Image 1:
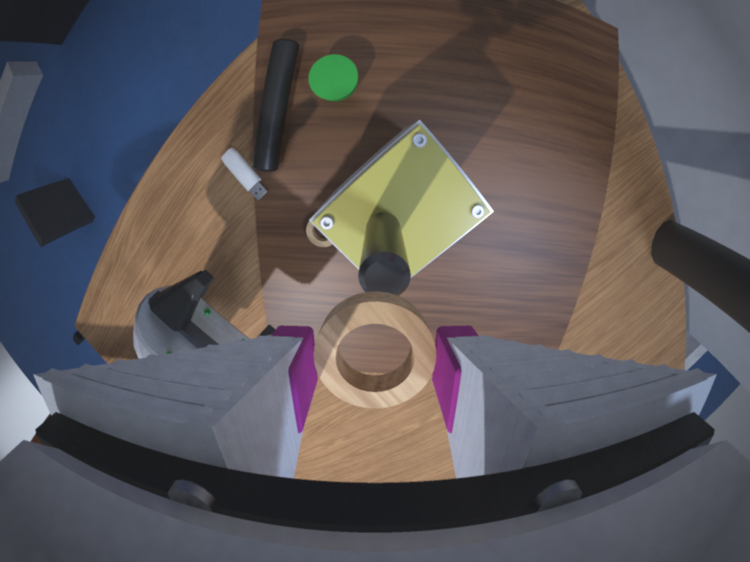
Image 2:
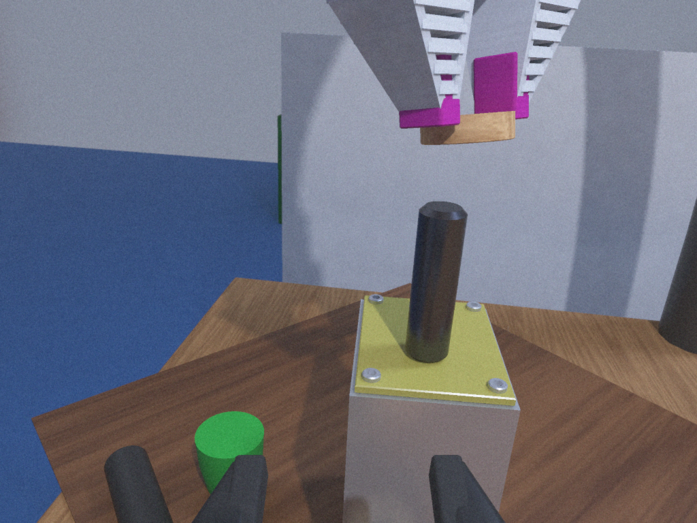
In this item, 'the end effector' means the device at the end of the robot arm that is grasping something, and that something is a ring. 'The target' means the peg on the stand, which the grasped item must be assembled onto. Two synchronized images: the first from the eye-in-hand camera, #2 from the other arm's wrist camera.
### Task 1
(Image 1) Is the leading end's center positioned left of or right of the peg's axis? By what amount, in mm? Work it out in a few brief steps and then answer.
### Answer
Leading end at (375, 344), peg at (384, 279)
Gap along the axis ≈ 23.6 mm
Pushed straight on, it lands at (376, 300)
Its miss has a component of 8.1 px left
Scale that way ≈ 3.17 px/mm
Offset = 8.1 / 3.17 = 2.6 mm
Answer: left, 2.6 mm
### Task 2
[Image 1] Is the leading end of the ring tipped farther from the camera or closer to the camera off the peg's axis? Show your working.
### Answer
Leading end at (375, 344)
10 mm back along its center line: (375, 364)
If it were straight, that would be at (374, 370)
The difference has a component of 6.1 px closer to the camera
At about 3.25 px/mm, that's 6.1 / 3.25 = 1.9 mm
Its tail end leans asin(1.9 / 10) = 11° that way, so its leading end points farther from the camera
Answer: farther
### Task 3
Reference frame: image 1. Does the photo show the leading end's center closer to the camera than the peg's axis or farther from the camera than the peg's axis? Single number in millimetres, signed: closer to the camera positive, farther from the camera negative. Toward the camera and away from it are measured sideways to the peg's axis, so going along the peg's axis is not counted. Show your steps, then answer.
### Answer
Image 1: leading end at (375, 344), peg at (384, 279)
Image 2: leading end at (466, 141), peg at (443, 206)
Let g be the gap along the axis, d the offset away from image 1's camera, and s the offset to the right in image 1
s ≈ -2.6 mm
In image 1 it looks 16.7 mm out along the axis: 0.42 g + 0.91 d + 0.03 s = 16.7
In image 2 it looks 20.8 mm out along the axis: 0.96 g - 0.16 d + 0.23 s = 20.8
Solving: g = 23.6 mm, d = 7.6 mm
Answer: -7.6
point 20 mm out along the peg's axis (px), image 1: (385, 312)
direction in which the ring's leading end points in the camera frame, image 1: [0.00, -0.25, 0.97]
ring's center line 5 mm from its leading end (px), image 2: (466, 124)
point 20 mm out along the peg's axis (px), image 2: (450, 147)
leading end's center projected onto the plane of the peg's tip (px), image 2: (457, 213)
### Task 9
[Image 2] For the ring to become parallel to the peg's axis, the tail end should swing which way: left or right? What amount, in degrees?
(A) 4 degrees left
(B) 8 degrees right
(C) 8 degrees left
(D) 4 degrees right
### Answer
B
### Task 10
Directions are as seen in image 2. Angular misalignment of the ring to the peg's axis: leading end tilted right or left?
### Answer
right
